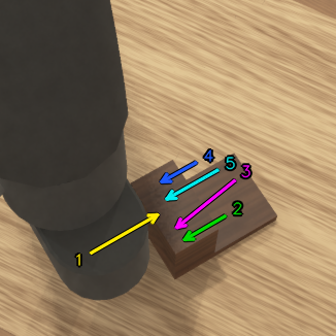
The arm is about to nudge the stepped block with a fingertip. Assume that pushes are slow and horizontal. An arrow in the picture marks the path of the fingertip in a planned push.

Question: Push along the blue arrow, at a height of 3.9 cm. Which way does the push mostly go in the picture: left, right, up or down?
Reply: left

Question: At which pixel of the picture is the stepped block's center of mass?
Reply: (184, 217)

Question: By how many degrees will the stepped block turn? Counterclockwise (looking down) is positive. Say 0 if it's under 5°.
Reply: 18
